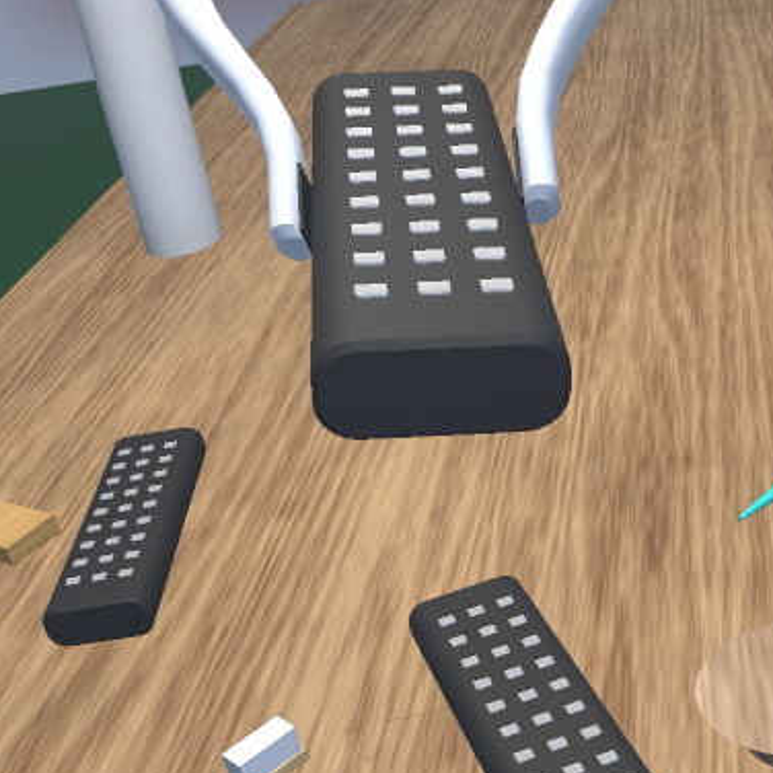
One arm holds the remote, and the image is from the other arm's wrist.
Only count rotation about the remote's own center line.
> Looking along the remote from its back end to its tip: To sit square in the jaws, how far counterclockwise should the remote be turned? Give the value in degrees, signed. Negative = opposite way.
-9.6
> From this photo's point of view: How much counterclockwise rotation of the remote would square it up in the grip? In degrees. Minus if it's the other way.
9.6
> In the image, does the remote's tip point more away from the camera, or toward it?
Toward
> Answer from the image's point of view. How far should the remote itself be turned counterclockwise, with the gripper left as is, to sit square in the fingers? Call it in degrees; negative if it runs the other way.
9.6
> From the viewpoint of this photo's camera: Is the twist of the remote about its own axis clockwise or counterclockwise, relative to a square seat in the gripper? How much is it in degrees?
9.6 degrees clockwise
